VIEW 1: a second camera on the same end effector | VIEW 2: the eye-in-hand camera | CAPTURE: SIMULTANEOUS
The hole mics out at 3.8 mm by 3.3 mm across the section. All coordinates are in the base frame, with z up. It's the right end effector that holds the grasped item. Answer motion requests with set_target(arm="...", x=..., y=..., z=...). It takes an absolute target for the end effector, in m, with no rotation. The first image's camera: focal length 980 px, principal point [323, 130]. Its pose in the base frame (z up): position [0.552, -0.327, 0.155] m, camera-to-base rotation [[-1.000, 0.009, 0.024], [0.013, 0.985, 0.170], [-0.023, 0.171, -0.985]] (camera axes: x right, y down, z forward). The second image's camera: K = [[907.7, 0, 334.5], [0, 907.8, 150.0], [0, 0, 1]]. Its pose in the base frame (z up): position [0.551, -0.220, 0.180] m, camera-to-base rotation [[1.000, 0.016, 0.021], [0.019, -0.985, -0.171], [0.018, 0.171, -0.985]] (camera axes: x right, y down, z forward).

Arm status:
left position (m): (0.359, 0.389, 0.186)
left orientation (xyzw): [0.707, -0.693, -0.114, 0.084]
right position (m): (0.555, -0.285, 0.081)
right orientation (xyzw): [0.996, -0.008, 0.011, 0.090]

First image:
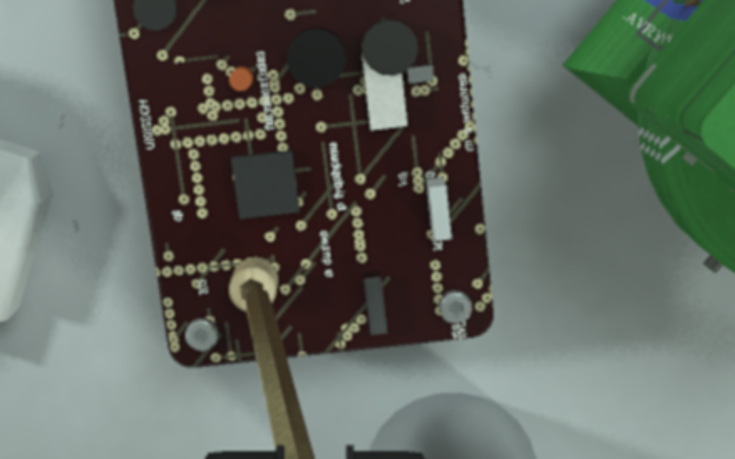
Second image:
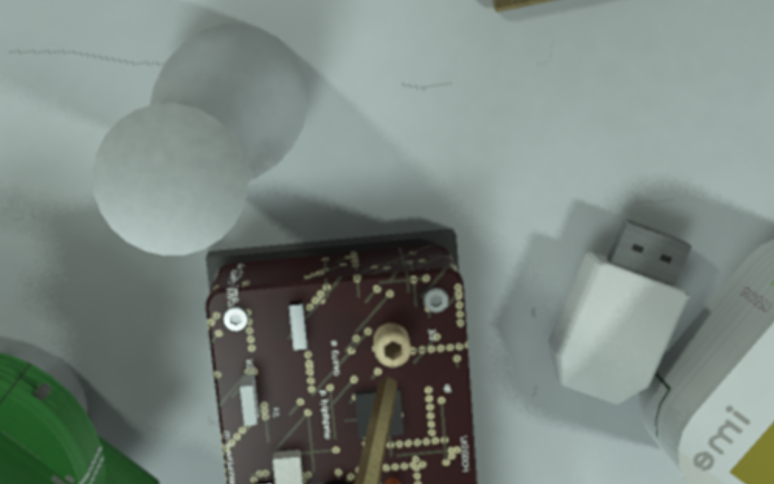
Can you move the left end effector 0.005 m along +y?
set_target(arm="left", x=0.359, y=0.394, z=0.186)
